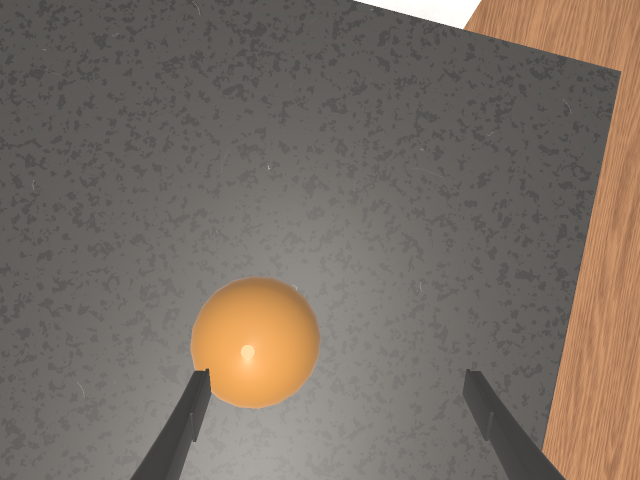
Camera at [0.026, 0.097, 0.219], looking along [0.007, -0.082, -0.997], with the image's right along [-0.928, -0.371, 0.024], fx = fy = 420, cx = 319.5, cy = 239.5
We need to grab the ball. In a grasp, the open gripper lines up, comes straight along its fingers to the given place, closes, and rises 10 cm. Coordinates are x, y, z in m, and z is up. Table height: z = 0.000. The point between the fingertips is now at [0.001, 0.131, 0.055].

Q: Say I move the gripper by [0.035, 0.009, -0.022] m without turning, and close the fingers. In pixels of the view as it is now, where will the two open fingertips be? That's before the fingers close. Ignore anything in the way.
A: [139, 358] and [364, 358]

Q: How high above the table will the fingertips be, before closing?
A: 0.033 m

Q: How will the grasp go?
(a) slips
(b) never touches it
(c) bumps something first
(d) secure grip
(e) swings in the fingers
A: d
